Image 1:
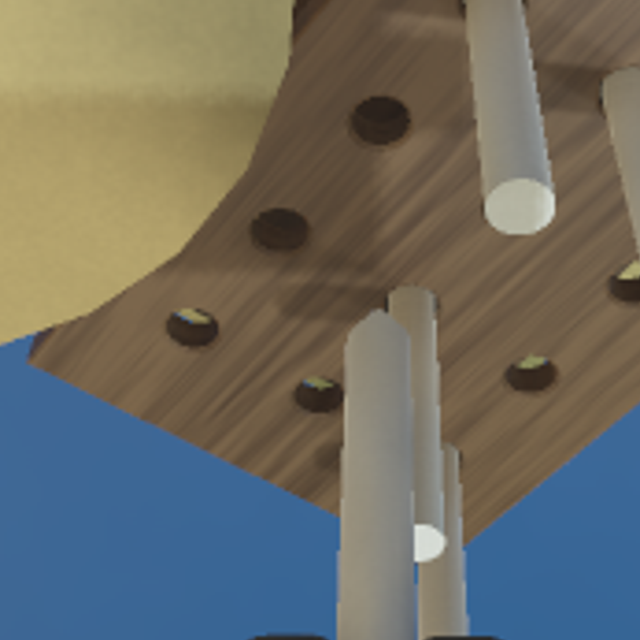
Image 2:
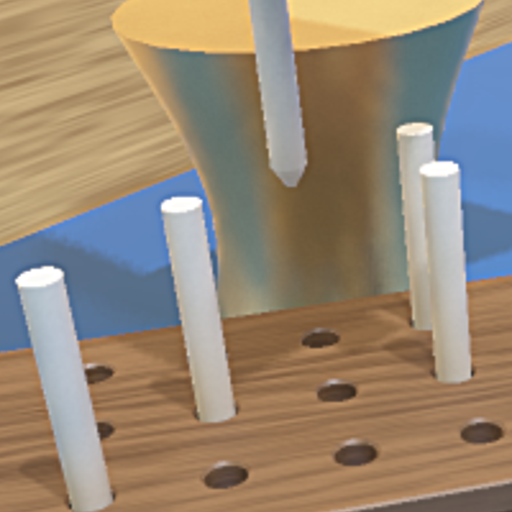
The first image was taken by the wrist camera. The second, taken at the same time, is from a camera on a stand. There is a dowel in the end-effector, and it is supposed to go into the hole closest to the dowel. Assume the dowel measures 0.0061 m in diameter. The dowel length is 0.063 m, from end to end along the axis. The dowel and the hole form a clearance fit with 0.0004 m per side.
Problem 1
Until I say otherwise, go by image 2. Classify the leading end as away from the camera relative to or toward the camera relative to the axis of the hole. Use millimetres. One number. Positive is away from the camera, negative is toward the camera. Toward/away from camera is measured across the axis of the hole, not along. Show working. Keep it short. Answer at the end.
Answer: Image 2: leading end at [291, 185], hole at [320, 337]
Image 1: leading end at [378, 316], hole at [380, 123]
Let g be the gap along the axis, d the offset away from image 2's camera, and s the offset to the right in image 2
s ≈ -1.7 mm
In image 2 it looks 26.3 mm out along the axis: 0.89 g + 0.46 d = 26.3
In image 1 it looks 18.9 mm out along the axis: 0.56 g - 0.54 d - 0.62 s = 18.9
Solving: g = 30.4 mm, d = -1.6 mm
Answer: -1.6
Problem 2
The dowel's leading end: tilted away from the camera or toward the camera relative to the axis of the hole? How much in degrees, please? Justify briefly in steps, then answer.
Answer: Leading end at [291, 185]
20 mm back along its center line: [276, 69]
If it were straight, that would be at [276, 69]
The difference has a component of 0.0 px away from the camera
At about 1.73 px/mm, that's 0.0 / 1.73 = 0.0 mm
Its tail end leans asin(0.0 / 20) = 0° that way
Answer: 0°
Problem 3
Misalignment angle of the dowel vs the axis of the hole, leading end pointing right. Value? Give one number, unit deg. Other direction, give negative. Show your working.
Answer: Leading end at [291, 185]
20 mm back along its center line: [276, 69]
If it were straight, that would be at [276, 69]
The difference has a component of 0.0 px right
At about 6.17 px/mm, that's 0.0 / 6.17 = 0.0 mm
Its tail end leans asin(0.0 / 20) = 0° that way
Answer: 0
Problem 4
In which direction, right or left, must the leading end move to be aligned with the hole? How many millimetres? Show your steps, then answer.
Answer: Leading end at [291, 185], hole at [320, 337]
Gap along the axis ≈ 30.3 mm
Pushed straight in, it lands at [311, 342]
Its miss has a component of 9.6 px left
Scale that way ≈ 5.53 px/mm
Offset = 9.6 / 5.53 = 1.7 mm
Answer: 1.7 mm right
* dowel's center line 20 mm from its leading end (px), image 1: [377, 473]
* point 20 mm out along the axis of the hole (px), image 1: [379, 232]
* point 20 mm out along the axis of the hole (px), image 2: [308, 236]
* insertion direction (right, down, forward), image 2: [0.06, 0.87, 0.49]
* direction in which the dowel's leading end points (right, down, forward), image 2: [0.06, 0.87, 0.49]
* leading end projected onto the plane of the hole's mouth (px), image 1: [380, 140]
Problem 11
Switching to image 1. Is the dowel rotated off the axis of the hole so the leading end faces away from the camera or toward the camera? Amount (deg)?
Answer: 0°
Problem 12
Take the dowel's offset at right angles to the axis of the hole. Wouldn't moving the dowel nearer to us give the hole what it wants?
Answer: Yes
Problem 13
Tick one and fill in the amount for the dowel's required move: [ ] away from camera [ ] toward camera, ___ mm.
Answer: Toward camera, 2.3 mm
